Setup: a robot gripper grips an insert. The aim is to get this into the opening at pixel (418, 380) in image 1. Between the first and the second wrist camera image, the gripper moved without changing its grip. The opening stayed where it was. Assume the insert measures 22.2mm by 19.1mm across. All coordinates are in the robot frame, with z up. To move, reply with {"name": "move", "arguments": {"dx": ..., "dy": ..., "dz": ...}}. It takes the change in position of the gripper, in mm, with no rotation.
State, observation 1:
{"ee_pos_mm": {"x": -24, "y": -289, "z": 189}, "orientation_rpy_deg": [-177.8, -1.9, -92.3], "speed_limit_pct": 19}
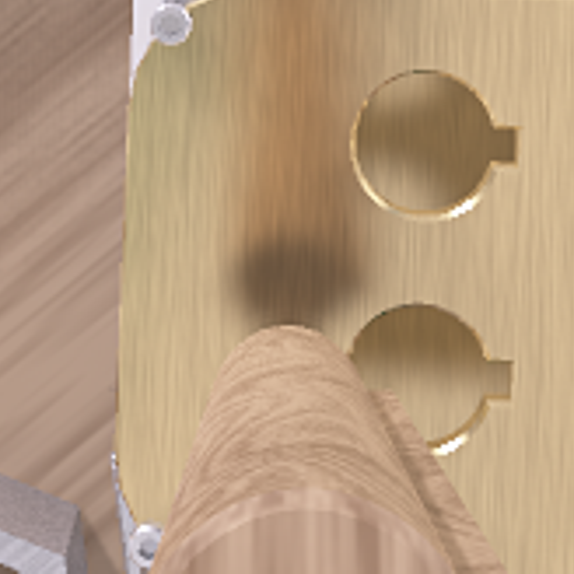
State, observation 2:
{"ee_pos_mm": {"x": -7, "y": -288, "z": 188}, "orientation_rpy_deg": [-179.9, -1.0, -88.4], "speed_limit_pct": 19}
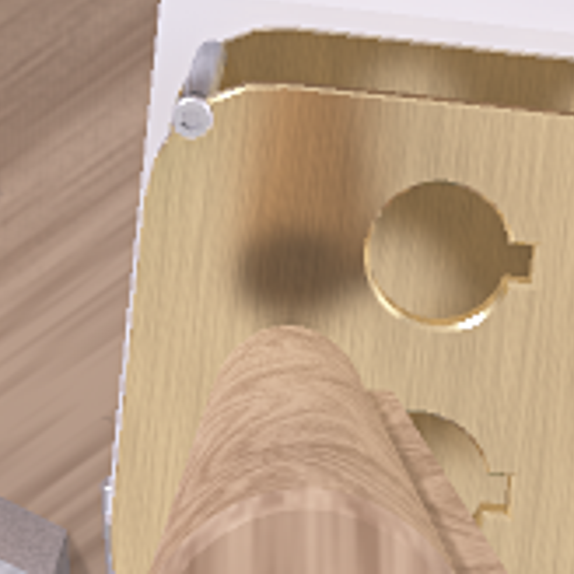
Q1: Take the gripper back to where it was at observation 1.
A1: {"name": "move", "arguments": {"dx": -17, "dy": -1, "dz": 1}}
